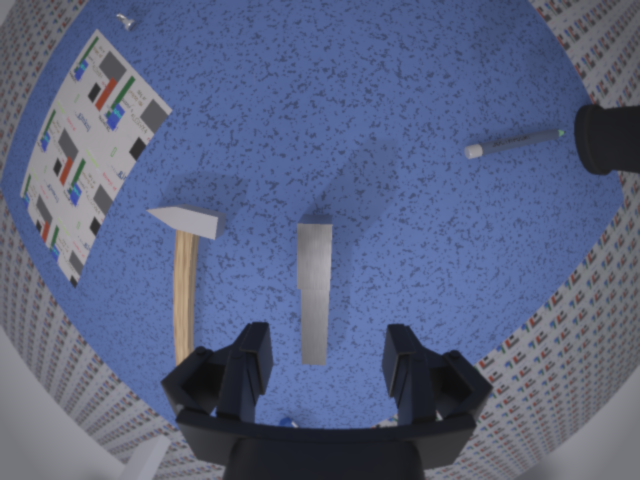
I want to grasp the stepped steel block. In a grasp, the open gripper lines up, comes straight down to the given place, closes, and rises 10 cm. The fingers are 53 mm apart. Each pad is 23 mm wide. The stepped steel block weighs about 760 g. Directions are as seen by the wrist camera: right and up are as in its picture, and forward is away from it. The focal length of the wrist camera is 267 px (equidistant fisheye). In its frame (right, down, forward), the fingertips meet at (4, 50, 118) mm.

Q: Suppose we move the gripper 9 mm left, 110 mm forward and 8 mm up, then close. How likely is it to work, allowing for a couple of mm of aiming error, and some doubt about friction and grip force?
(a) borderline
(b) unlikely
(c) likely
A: a

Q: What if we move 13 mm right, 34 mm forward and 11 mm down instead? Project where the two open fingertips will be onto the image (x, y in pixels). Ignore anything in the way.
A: (302, 340) and (390, 340)

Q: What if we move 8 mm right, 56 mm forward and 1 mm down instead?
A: (297, 315) and (376, 315)

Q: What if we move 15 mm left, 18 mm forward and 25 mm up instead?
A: (248, 286) and (349, 288)

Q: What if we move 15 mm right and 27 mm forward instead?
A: (305, 327) and (397, 326)

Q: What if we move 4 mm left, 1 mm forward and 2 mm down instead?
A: (265, 346) and (376, 348)

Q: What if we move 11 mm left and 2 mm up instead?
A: (249, 338) and (361, 342)

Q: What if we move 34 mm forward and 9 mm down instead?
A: (281, 336) and (370, 338)

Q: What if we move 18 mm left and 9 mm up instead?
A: (233, 325) and (345, 330)
